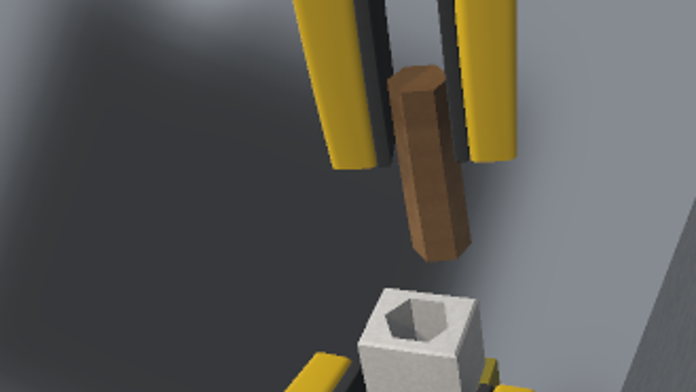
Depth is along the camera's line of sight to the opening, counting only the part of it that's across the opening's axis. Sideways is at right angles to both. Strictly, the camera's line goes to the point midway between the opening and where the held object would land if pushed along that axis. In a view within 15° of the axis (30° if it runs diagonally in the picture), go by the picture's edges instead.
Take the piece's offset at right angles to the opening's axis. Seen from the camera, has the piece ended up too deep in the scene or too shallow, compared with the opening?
Too deep

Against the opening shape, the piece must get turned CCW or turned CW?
CW

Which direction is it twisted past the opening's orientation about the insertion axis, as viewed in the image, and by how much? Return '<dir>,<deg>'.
counterclockwise,15

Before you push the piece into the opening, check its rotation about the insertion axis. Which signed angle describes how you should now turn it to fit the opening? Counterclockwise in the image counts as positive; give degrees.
-15°

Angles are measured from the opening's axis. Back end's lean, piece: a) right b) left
b

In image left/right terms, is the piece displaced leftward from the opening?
No

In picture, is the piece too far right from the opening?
Yes
